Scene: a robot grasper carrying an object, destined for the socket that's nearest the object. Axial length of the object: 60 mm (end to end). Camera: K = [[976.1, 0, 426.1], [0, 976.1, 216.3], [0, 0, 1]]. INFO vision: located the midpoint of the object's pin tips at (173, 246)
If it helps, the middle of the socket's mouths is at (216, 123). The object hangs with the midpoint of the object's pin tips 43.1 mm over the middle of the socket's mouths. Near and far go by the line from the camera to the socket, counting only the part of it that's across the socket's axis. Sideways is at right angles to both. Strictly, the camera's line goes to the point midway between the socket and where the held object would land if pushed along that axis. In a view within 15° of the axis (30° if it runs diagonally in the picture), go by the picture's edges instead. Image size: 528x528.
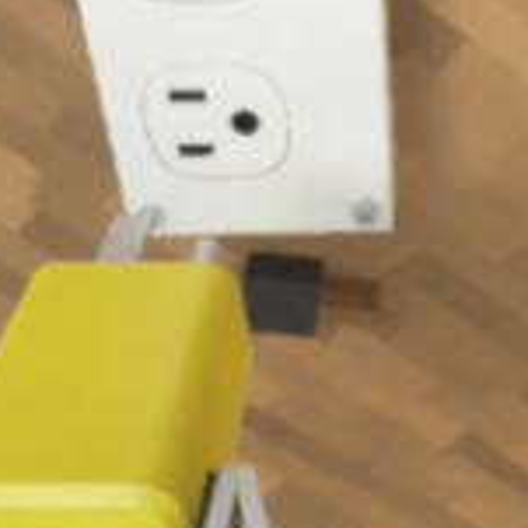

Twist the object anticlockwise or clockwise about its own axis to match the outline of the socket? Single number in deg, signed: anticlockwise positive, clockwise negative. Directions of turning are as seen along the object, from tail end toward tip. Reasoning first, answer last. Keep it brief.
Across its tip, its midline runs from (125, 246) to (221, 246)
Matched to the socket, that would run from (125, 246) to (221, 246)
So it's rolled about 0°
Answer: 0

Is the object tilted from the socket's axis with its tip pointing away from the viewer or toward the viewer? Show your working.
Tip at (173, 246)
50 mm back along its center line: (86, 492)
If it were straight, that would be at (93, 480)
The difference has a component of 13.4 px away from the viewer
At about 5.05 px/mm, that's 13.4 / 5.05 = 2.7 mm
Its tail end leans asin(2.7 / 50) = 3° that way, so its tip points toward the viewer
Answer: toward

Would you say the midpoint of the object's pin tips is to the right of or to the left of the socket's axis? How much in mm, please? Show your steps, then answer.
Tip at (173, 246), socket at (216, 123)
Gap along the axis ≈ 43.1 mm
Pushed straight in, it lands at (216, 121)
Its miss has a component of 0.8 px to the left
Scale that way ≈ 4.99 px/mm
Offset = 0.8 / 4.99 = 0.2 mm
Answer: 0.2 mm left

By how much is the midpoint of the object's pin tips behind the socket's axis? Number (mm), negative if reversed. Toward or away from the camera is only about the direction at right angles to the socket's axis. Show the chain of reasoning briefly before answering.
Tip at (173, 246), socket at (216, 123)
Gap along the axis ≈ 43.1 mm
Pushed straight in, it lands at (216, 121)
Its miss has a component of 1.5 px toward the viewer
Scale that way ≈ 4.15 px/mm
Offset = 1.5 / 4.15 = 0.4 mm
Answer: -0.4
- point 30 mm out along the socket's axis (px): (188, 205)
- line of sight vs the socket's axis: 31 degrees
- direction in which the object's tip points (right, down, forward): [0.02, -0.61, 0.79]
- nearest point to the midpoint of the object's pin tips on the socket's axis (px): (174, 248)
